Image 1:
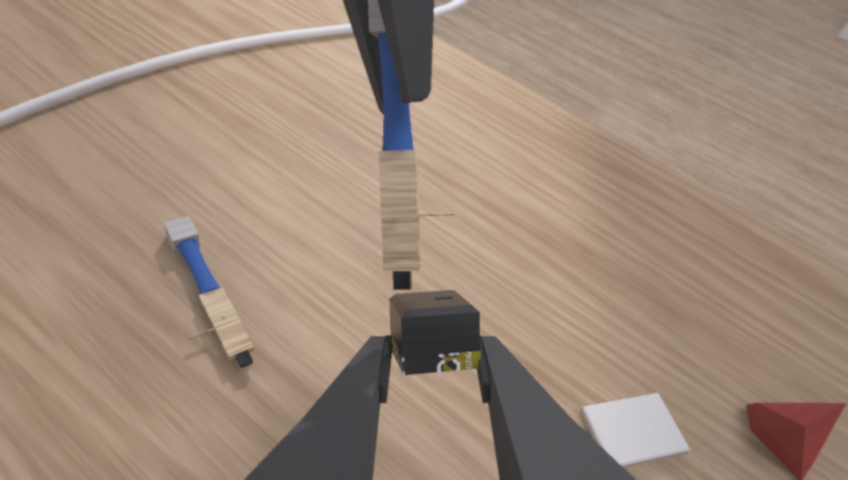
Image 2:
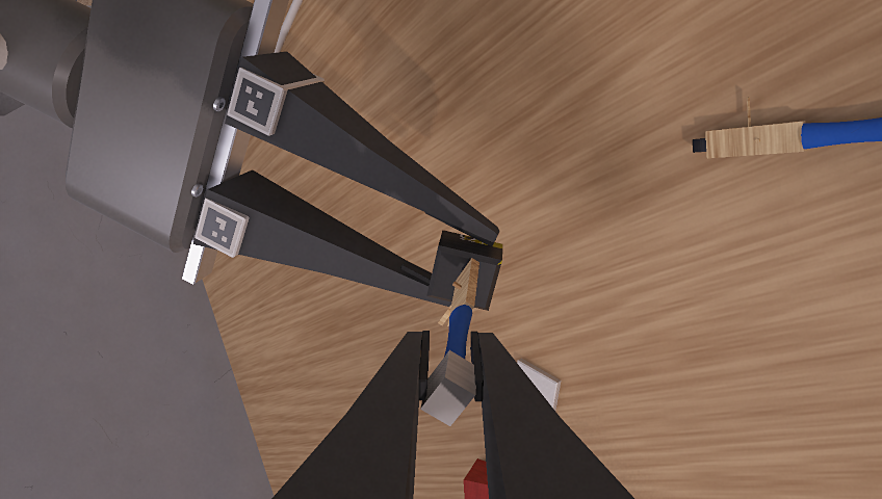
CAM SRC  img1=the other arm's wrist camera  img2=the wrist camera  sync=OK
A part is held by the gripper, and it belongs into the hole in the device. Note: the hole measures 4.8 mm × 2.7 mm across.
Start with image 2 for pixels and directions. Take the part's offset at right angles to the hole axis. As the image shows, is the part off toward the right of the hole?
Yes
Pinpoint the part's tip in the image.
(468, 264)
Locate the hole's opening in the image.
(461, 288)
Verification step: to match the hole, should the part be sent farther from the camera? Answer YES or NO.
YES
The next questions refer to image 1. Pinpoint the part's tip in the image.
(402, 289)
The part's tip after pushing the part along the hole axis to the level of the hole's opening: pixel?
(403, 300)
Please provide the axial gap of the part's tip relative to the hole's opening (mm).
3.0 mm
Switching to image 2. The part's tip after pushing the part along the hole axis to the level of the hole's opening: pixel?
(469, 261)
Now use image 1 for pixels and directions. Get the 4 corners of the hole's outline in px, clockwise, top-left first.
(433, 297), (451, 296), (453, 298), (435, 300)
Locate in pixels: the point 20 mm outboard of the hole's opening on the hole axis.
(441, 221)
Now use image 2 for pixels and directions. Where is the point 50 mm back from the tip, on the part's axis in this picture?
(456, 343)
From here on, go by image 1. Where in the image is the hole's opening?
(443, 298)
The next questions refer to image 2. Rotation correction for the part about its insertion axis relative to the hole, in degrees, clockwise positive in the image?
-20
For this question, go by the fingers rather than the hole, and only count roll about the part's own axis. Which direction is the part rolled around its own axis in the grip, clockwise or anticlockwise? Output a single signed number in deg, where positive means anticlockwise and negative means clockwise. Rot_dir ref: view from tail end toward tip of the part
-31
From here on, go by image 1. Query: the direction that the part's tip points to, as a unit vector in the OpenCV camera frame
[0.03, 0.99, 0.13]
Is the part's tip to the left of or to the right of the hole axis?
left
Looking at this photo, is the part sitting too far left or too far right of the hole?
It's sitting too far left.
